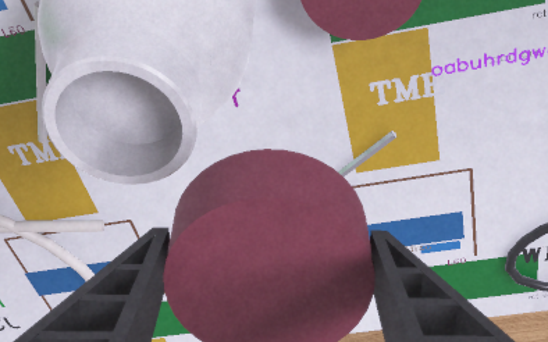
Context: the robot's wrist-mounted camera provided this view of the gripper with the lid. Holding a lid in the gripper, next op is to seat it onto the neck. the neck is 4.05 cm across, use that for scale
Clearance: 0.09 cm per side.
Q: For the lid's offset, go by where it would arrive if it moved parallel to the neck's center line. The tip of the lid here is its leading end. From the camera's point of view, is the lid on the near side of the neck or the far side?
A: The far side.
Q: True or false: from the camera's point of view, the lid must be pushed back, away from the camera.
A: False
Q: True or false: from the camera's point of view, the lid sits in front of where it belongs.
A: False
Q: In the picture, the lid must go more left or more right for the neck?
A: More left
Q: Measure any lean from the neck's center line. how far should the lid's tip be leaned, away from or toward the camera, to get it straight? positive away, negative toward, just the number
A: -8°
